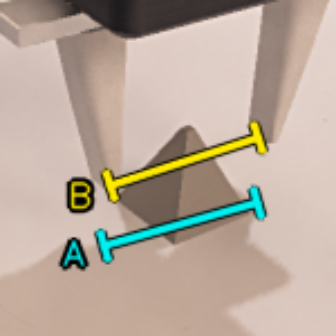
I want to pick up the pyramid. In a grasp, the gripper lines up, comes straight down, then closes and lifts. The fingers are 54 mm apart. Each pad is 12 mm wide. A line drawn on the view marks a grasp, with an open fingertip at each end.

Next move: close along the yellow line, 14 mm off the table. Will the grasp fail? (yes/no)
no
